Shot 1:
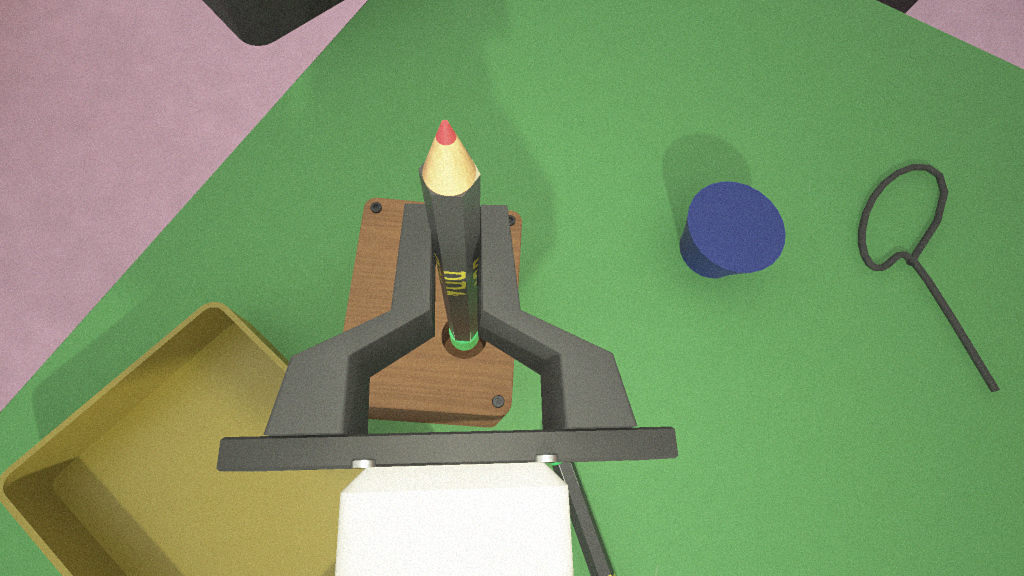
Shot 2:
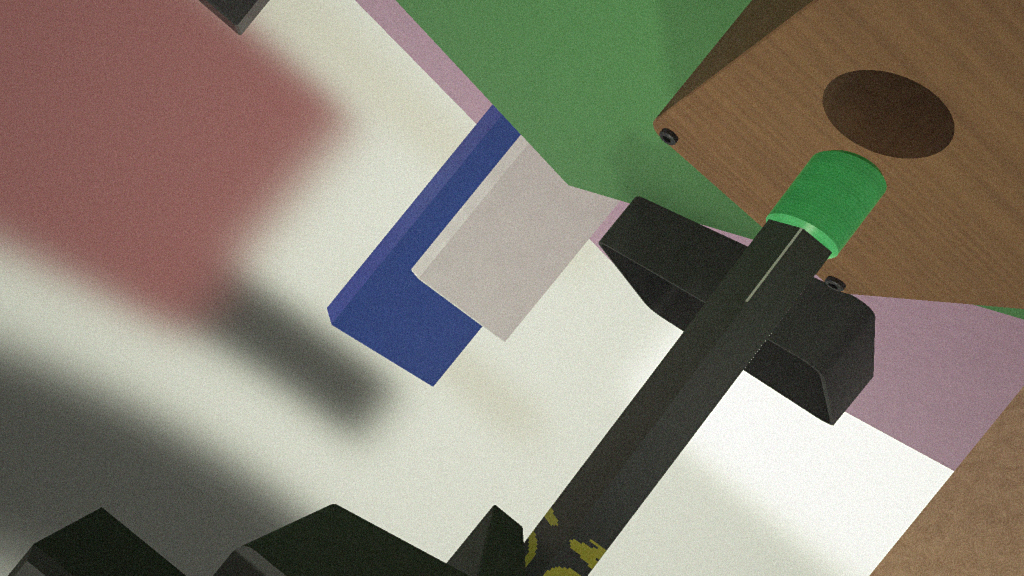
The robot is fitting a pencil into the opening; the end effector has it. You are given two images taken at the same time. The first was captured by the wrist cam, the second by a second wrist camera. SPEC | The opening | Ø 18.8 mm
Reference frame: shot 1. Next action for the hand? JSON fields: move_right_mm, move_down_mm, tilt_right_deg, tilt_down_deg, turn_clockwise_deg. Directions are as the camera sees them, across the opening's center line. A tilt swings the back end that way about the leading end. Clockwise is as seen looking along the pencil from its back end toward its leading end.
{"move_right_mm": 0.0, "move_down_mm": -3.3, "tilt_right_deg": 2, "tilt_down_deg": 0, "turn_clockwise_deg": 0}
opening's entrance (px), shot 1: [464, 336]
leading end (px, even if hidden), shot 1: [464, 337]
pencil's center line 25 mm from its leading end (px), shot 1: [463, 319]
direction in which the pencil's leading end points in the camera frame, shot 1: [-0.05, 0.32, 0.94]
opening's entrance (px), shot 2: [883, 116]
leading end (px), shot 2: [850, 169]
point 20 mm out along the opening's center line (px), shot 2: [800, 218]
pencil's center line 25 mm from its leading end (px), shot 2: [747, 306]
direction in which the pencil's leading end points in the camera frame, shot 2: [0.60, -0.80, 0.00]
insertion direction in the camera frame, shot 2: [0.63, -0.78, 0.00]
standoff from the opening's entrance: 11.3 mm
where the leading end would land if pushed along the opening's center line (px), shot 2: [899, 109]
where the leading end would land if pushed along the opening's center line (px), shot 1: [464, 344]
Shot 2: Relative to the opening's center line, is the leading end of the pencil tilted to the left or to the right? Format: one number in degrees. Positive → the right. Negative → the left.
-2
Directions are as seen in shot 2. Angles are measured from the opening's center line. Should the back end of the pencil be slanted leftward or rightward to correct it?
It should be slanted leftward.
